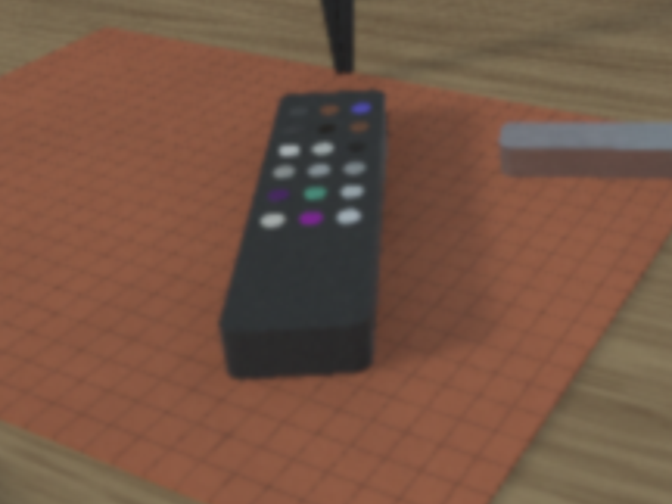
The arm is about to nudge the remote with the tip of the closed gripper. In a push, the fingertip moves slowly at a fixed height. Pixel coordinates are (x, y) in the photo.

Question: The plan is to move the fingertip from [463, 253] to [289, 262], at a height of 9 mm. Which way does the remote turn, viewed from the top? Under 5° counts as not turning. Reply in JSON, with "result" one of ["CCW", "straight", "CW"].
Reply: {"result": "CW"}

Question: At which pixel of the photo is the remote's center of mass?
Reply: [318, 209]

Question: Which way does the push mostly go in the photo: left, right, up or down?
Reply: left
